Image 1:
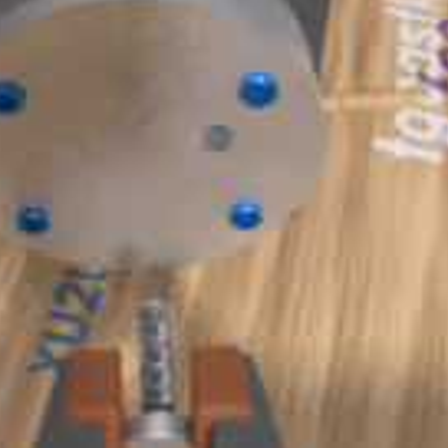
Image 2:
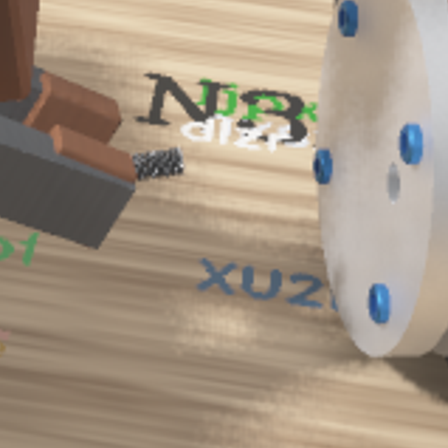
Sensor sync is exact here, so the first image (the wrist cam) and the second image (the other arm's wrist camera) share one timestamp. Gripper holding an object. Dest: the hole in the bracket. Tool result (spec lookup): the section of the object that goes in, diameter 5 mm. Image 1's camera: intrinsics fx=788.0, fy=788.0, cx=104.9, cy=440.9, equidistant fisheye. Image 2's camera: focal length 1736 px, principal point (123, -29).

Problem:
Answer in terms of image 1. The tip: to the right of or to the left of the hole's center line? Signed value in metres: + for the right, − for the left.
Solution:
-0.0110
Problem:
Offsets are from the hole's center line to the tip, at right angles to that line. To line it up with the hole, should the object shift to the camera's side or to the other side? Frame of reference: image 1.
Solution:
the camera's side
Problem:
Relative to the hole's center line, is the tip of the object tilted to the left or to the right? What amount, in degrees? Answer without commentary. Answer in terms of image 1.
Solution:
0°
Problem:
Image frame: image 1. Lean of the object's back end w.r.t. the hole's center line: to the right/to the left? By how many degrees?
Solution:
0°
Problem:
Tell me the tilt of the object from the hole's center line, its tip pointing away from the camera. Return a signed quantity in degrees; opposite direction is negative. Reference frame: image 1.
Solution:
-10
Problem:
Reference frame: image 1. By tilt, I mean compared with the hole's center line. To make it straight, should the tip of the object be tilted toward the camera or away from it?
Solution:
The tip should be tilted 10° away from the camera.
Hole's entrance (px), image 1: (216, 139)
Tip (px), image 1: (154, 307)
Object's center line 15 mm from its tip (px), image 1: (157, 405)
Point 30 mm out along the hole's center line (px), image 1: (229, 281)
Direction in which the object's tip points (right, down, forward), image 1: [-0.01, -0.97, 0.26]
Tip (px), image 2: (182, 160)
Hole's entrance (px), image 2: (393, 183)
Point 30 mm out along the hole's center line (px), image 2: (209, 182)
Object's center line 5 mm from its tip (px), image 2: (151, 165)
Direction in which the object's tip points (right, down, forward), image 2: [0.99, -0.14, 0.09]
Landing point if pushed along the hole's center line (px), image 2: (372, 162)
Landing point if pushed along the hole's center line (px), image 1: (151, 153)
